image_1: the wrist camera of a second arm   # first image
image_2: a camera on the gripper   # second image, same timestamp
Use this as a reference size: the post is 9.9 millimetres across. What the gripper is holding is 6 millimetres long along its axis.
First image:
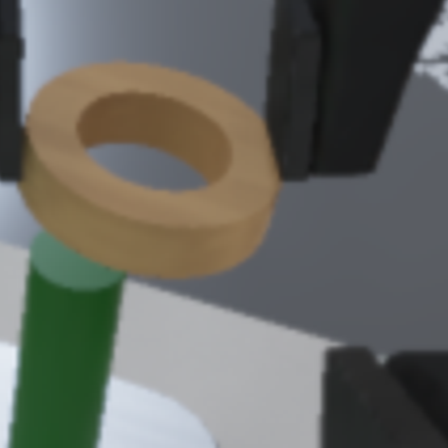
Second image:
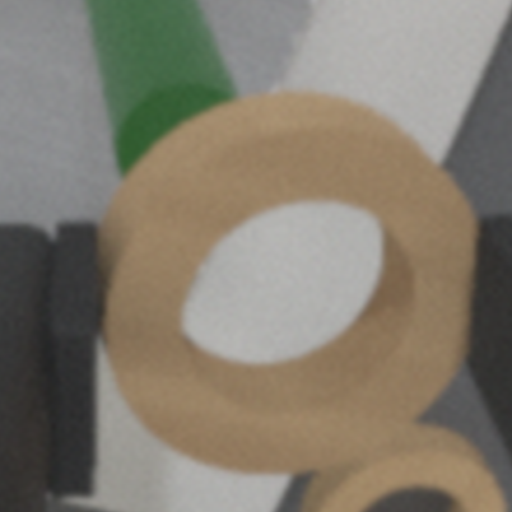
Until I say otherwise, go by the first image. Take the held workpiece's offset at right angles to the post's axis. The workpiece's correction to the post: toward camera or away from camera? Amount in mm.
Away from camera, 2.7 mm.

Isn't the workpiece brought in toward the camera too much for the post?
Yes

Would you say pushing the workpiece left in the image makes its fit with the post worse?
No

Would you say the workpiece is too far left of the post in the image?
No

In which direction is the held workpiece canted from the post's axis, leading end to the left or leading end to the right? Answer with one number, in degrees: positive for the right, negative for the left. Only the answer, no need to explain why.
-5.0
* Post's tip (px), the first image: (78, 255)
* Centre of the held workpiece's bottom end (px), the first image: (140, 192)
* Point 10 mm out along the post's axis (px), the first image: (89, 178)
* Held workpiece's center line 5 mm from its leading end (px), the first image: (151, 151)
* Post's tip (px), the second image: (185, 149)
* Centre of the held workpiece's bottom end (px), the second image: (274, 264)
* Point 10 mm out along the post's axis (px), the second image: (204, 209)
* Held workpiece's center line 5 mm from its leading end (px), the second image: (295, 300)
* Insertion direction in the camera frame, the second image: [-0.07, -0.25, 0.97]
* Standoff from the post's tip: 11.5 mm
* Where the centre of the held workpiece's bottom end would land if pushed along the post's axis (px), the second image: (247, 192)
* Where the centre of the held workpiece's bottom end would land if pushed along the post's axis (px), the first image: (126, 281)
